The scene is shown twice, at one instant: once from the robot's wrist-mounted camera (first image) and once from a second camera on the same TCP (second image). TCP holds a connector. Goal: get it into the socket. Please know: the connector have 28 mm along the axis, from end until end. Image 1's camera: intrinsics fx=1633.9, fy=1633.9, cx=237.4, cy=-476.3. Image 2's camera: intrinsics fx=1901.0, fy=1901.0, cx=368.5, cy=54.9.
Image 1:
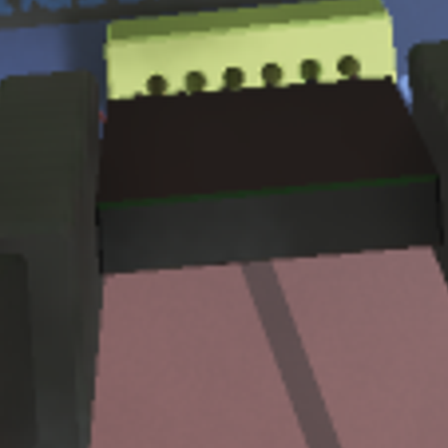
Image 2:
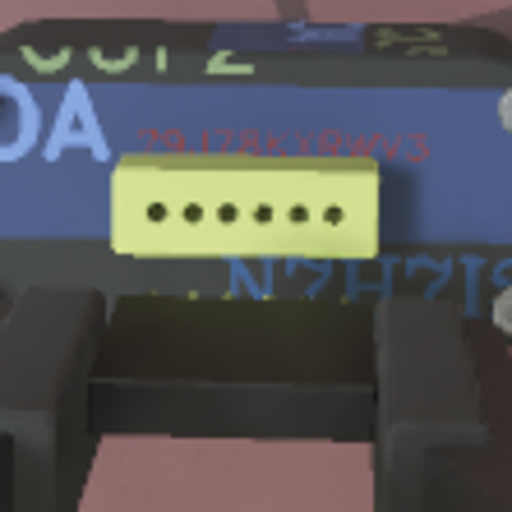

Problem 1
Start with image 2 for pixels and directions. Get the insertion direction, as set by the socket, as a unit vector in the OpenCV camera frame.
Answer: [-0.02, -0.17, 0.99]
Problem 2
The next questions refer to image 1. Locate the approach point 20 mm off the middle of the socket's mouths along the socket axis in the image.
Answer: (266, 150)
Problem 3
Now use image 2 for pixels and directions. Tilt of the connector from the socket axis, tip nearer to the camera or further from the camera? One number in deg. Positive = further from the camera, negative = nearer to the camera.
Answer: 0
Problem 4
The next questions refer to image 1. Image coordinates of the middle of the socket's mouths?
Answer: (252, 76)
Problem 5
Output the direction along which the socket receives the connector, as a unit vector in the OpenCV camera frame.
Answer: [-0.05, 0.05, 1.00]
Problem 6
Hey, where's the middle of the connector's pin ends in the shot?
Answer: (247, 91)
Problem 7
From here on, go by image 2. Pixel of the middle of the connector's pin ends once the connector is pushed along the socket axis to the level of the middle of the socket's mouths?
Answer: (256, 251)
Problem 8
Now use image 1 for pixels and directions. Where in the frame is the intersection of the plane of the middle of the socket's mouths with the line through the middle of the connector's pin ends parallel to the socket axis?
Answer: (238, 36)
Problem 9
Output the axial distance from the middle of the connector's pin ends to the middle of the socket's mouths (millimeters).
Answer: 16.8 mm
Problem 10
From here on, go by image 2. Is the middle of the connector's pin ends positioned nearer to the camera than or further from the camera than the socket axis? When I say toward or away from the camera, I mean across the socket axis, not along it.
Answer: Further
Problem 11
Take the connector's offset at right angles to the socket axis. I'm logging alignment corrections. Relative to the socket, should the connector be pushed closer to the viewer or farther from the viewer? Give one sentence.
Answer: It should be pushed closer to the viewer.
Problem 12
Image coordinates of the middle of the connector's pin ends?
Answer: (248, 301)
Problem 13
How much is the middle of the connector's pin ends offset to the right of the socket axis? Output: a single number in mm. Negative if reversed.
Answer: 1.5
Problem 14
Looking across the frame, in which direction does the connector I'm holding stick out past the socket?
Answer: To the right.
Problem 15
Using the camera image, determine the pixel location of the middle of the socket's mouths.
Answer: (246, 214)
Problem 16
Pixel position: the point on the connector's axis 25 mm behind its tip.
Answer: (234, 396)
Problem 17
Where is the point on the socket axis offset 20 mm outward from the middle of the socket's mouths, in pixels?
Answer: (236, 271)
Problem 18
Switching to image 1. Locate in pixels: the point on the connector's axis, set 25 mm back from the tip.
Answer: (267, 206)
